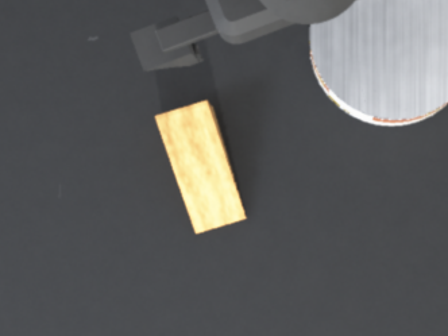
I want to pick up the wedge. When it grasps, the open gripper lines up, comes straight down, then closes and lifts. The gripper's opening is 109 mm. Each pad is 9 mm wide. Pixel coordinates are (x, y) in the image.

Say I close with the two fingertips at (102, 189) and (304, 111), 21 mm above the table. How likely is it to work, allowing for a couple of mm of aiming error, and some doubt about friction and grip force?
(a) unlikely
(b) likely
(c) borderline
c
